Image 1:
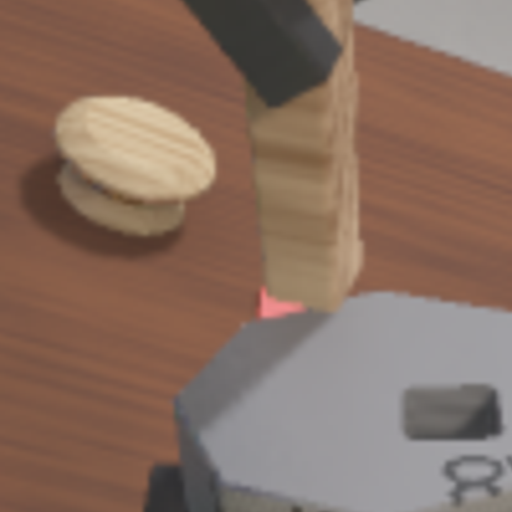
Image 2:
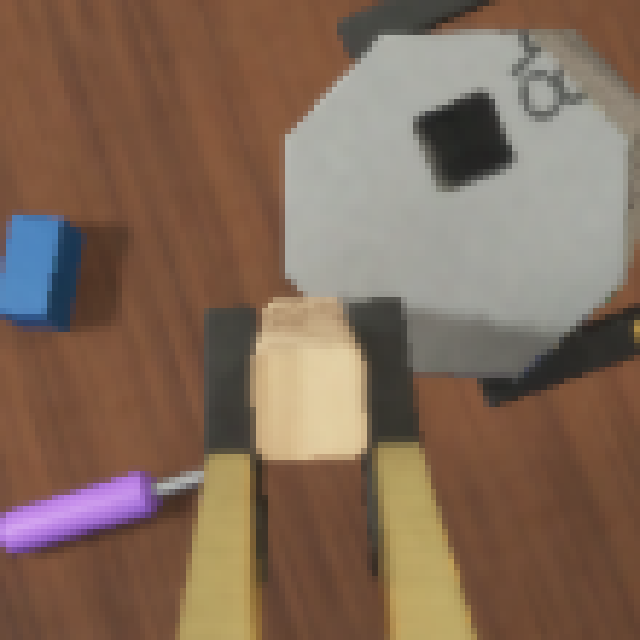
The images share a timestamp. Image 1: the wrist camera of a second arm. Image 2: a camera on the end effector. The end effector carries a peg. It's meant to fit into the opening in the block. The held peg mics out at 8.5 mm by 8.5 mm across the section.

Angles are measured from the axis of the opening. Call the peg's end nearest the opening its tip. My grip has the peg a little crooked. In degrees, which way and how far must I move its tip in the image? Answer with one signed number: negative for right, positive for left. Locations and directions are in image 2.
-14.0°

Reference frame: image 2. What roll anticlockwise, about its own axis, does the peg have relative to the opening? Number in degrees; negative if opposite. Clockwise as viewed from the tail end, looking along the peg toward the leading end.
-18.5

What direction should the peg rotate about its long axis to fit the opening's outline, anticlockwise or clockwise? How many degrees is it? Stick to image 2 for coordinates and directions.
anticlockwise, 18.5°

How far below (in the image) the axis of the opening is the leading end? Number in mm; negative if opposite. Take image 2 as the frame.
22.3

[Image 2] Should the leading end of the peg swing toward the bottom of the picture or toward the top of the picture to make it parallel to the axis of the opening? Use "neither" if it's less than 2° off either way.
up
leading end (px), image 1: (313, 278)
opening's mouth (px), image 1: (451, 412)
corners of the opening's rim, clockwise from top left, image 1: (401, 387), (496, 384), (505, 438), (403, 441)
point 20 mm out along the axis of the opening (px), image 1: (454, 214)
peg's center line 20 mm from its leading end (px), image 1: (303, 126)
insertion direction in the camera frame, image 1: [0.07, 0.79, 0.60]
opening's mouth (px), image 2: (463, 142)
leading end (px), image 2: (305, 335)
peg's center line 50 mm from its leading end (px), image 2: (308, 391)
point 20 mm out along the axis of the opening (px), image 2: (433, 158)
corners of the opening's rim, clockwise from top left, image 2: (409, 119), (487, 85), (518, 165), (439, 196)
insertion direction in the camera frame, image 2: [0.31, -0.23, 0.92]
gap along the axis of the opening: 1.5 mm
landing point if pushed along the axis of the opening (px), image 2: (308, 332)
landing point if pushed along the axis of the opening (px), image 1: (314, 291)
